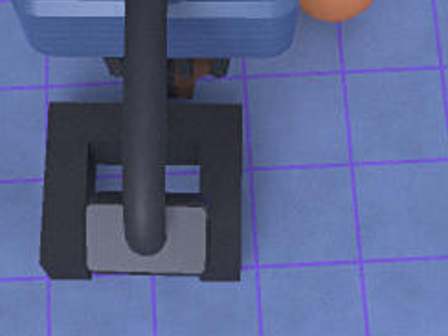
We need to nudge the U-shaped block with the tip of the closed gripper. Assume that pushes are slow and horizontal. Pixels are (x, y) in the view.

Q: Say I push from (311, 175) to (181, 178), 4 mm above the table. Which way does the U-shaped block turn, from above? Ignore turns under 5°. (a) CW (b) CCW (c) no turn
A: c
